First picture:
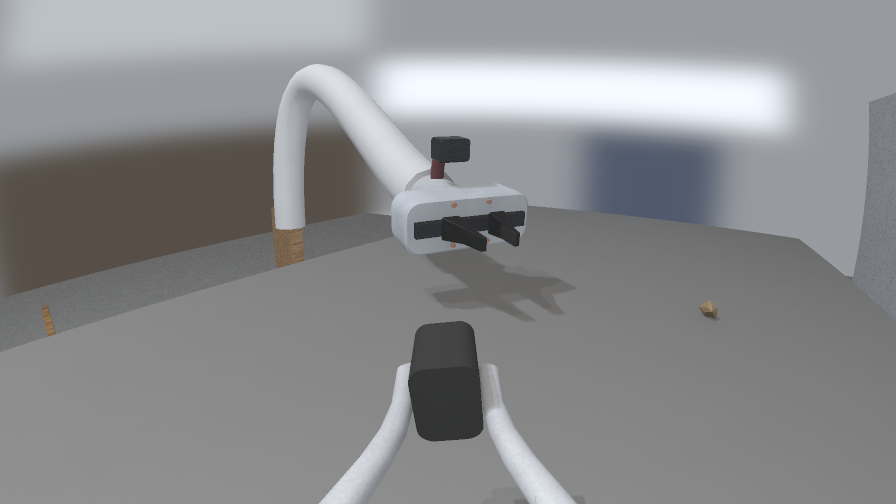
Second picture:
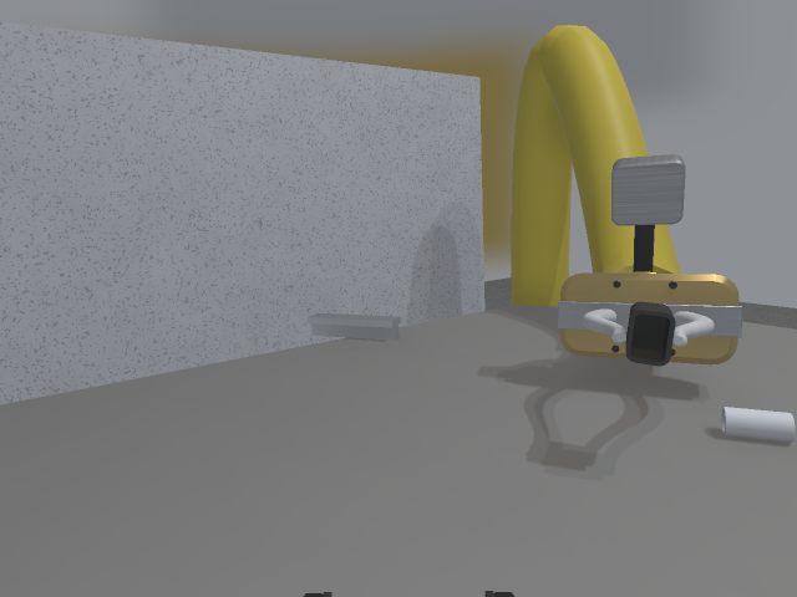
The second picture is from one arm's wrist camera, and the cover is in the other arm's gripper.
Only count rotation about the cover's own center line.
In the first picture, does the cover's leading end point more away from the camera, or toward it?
away
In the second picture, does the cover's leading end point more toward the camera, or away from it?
toward
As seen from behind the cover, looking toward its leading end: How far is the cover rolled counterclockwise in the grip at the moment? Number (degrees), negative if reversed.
6
